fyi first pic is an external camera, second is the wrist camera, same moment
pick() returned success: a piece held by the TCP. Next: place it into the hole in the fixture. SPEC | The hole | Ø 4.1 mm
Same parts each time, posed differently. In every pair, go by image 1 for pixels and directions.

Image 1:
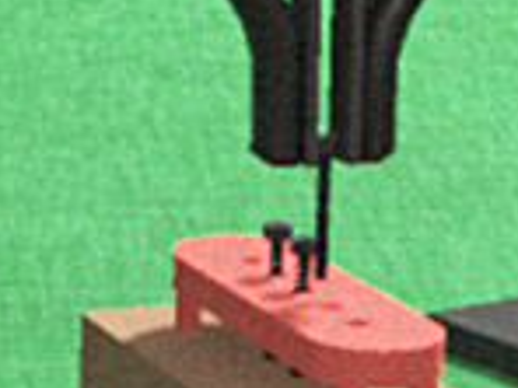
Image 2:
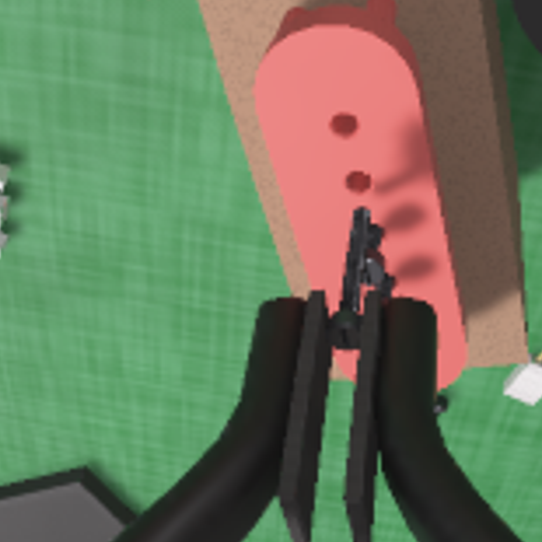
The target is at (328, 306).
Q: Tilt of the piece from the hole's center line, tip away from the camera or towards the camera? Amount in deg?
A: 5 degrees towards
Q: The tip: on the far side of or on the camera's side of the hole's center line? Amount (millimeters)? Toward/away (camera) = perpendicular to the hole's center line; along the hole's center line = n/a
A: 2.6 mm to the far side
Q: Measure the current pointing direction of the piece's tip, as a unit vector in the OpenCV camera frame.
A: [0.01, 0.97, 0.22]

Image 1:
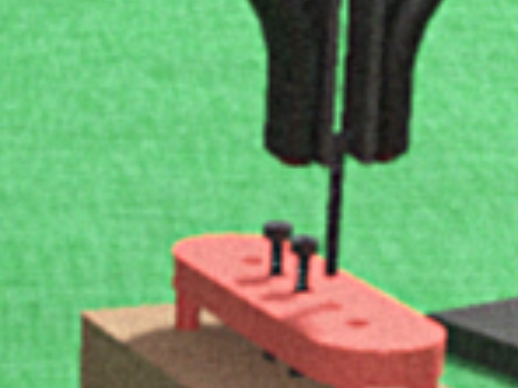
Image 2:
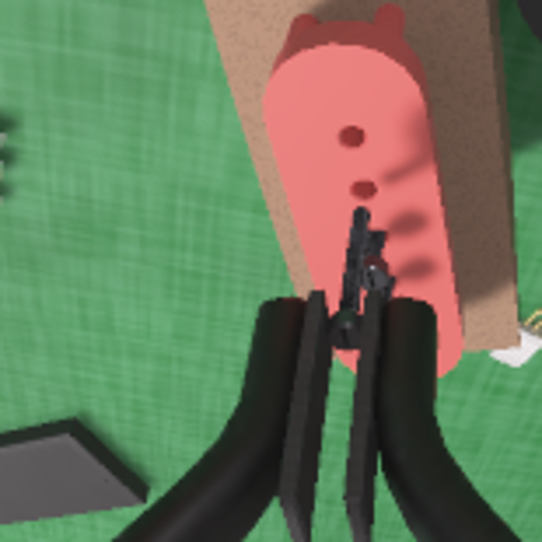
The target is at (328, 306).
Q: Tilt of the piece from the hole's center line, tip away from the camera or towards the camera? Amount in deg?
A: 0 degrees
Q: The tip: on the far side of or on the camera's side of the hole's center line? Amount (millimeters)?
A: 0.0 mm
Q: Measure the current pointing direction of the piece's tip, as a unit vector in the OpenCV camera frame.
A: [0.00, 0.95, 0.30]

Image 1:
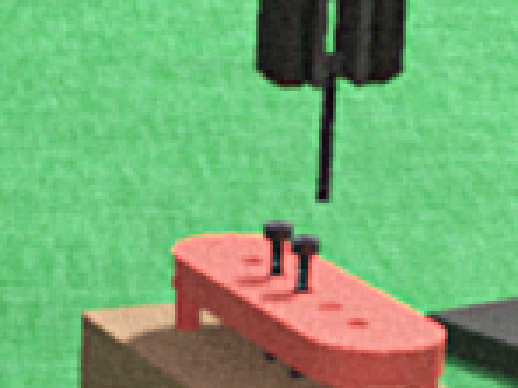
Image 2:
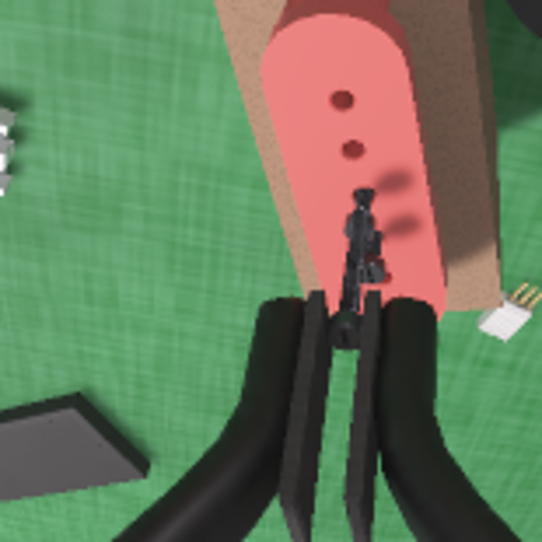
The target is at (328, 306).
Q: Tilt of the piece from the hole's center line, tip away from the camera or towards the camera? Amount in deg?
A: 0 degrees
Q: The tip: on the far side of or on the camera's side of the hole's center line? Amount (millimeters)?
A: 4.3 mm to the camera's side
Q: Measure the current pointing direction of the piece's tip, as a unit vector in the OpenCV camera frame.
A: [0.00, 0.95, 0.30]

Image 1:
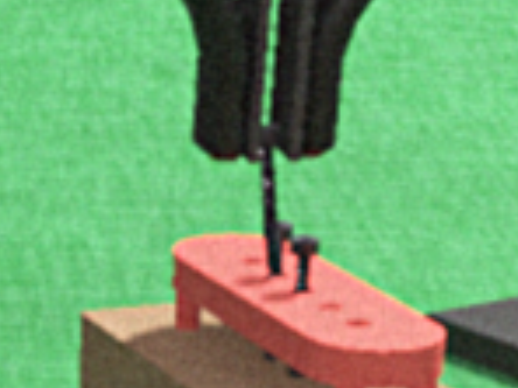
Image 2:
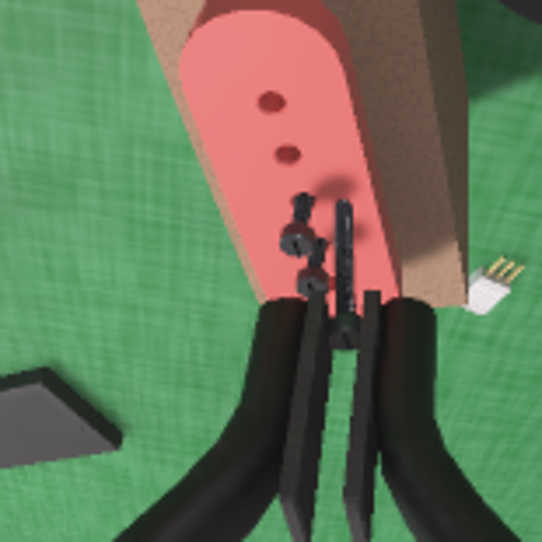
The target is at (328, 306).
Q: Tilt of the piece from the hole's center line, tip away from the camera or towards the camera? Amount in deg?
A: 2 degrees away
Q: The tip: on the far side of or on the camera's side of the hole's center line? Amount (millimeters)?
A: 1.6 mm to the far side
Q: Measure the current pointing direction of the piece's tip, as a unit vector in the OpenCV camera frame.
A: [0.11, 0.94, 0.31]

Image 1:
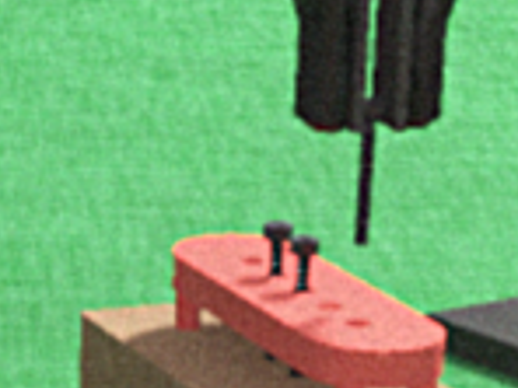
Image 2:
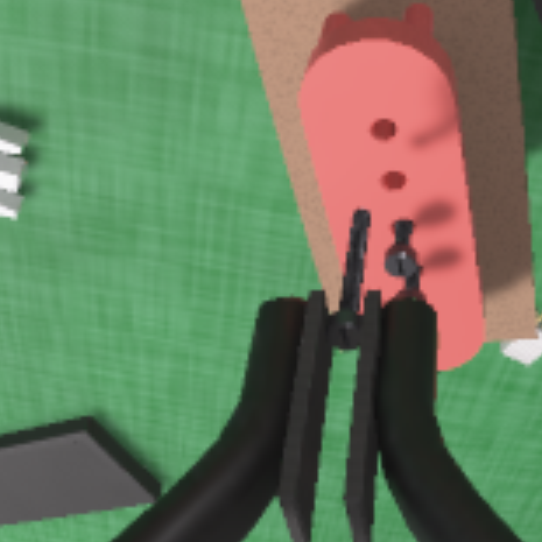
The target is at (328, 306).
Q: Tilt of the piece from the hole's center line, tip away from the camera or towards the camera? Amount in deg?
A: 0 degrees
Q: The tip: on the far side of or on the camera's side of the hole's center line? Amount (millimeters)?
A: 1.2 mm to the camera's side
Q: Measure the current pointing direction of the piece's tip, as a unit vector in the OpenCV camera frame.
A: [0.00, 0.95, 0.31]

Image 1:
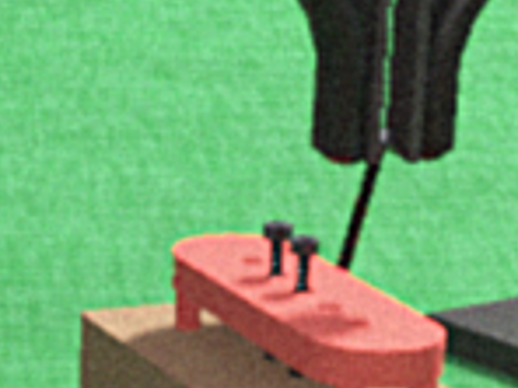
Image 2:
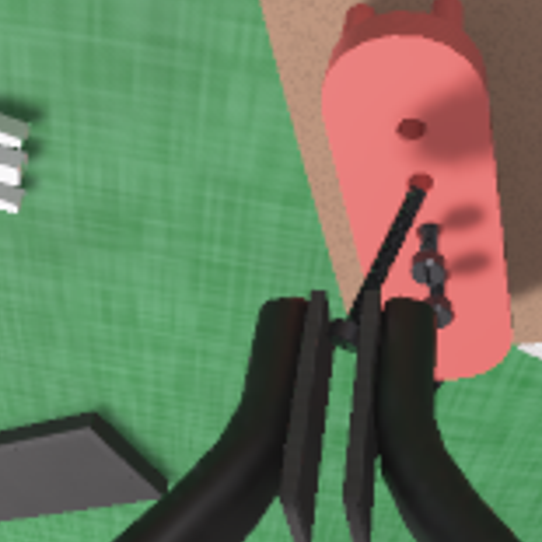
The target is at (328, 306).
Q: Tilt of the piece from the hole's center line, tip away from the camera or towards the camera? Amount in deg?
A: 27 degrees towards
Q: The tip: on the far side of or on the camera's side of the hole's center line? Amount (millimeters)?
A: 5.2 mm to the camera's side
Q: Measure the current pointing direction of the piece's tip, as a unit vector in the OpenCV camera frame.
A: [-0.31, 0.95, -0.11]
